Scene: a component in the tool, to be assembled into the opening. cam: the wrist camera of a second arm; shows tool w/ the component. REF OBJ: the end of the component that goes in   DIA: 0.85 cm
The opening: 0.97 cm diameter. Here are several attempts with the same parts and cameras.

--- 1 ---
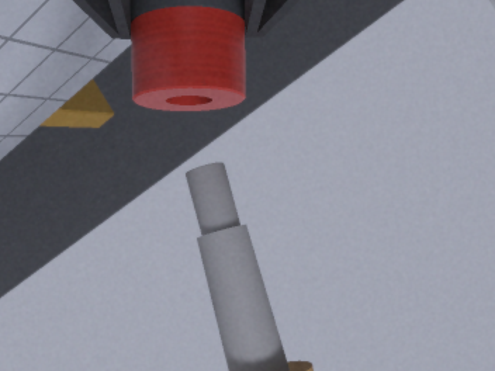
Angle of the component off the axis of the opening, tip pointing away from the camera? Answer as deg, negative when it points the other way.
4

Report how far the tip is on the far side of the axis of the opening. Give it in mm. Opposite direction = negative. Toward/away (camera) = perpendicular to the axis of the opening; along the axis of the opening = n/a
1

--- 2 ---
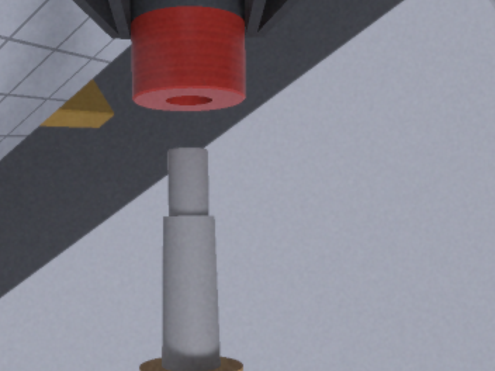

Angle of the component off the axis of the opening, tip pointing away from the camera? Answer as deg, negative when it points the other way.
0

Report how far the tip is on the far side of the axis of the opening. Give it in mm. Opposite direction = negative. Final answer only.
0

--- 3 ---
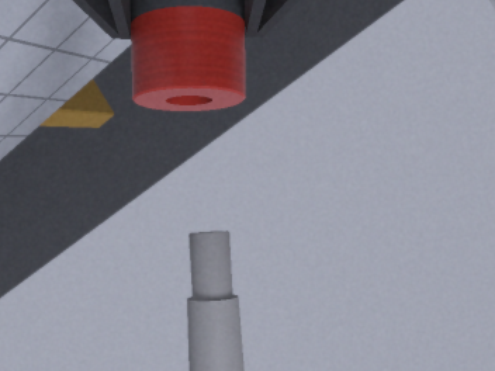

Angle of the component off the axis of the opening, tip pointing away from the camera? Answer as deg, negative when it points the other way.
-1

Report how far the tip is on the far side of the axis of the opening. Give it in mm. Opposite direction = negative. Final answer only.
-2

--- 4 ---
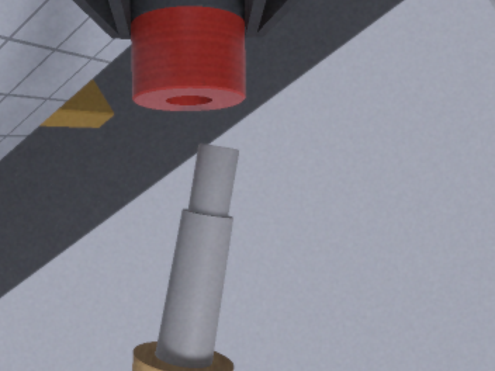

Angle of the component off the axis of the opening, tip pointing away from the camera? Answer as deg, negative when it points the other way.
-6

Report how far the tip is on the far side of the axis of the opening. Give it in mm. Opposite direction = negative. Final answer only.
-3

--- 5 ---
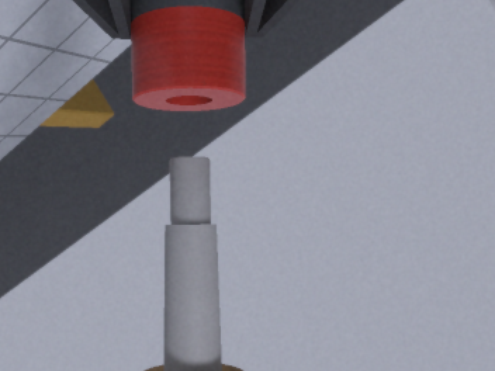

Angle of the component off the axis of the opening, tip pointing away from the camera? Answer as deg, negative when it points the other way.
0

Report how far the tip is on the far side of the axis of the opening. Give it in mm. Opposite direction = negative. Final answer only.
0

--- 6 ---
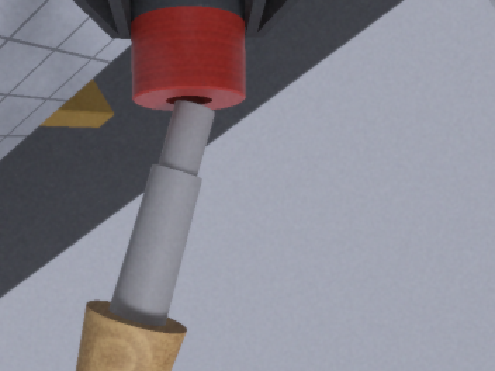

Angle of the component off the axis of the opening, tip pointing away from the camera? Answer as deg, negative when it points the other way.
-2

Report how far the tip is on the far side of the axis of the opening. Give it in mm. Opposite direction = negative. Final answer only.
-1

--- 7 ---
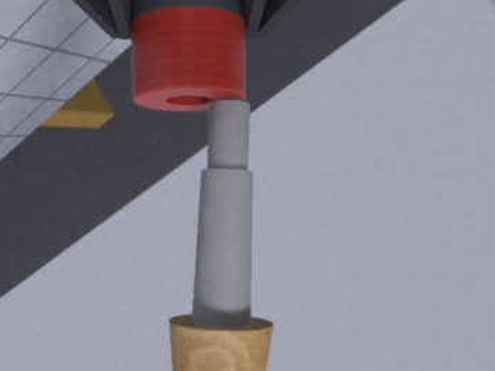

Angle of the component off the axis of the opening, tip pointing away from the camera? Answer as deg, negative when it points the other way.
-1

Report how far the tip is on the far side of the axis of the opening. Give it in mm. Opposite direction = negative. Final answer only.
0

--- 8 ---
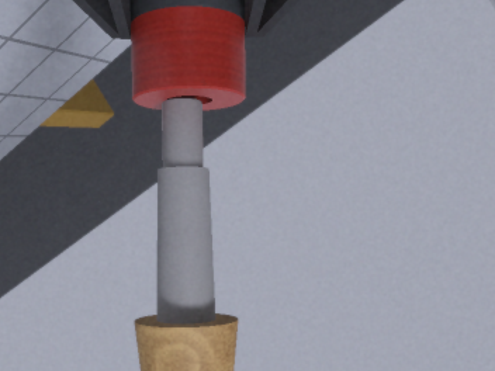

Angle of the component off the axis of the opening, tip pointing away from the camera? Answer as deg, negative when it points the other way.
0

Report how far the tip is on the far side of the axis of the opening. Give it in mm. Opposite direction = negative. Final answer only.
1
